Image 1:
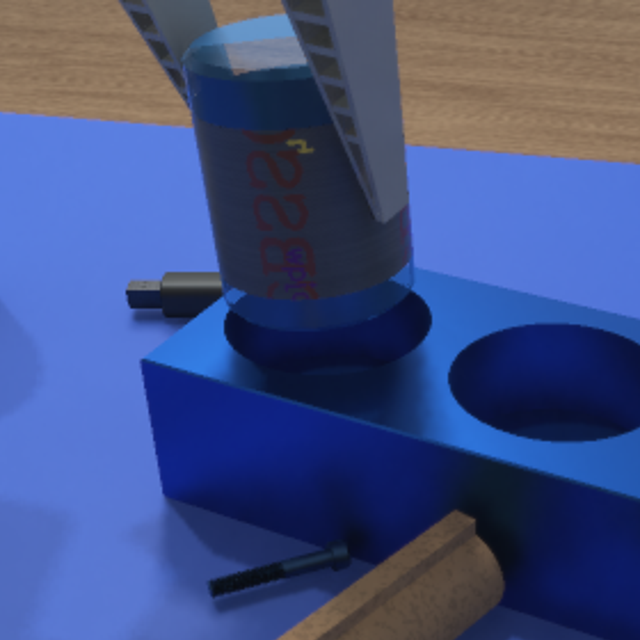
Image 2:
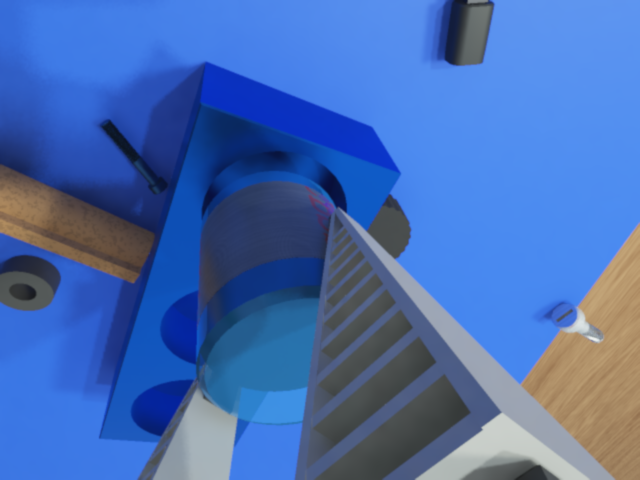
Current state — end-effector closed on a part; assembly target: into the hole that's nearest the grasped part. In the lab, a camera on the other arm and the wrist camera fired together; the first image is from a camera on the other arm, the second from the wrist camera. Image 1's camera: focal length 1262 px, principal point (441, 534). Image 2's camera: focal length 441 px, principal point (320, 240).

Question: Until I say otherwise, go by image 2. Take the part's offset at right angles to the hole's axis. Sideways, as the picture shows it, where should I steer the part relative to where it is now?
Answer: Further right
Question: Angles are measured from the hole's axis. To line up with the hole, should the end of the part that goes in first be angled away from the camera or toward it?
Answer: toward
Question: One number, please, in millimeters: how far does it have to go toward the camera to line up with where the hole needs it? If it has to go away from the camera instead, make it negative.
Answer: -1.3 mm
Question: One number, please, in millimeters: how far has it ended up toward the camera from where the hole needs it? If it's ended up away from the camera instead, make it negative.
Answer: +1.3 mm
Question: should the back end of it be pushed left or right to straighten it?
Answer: left
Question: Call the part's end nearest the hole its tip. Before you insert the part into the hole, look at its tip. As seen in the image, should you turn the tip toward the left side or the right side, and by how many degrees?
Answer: The right side, 2 degrees
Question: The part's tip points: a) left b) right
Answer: a
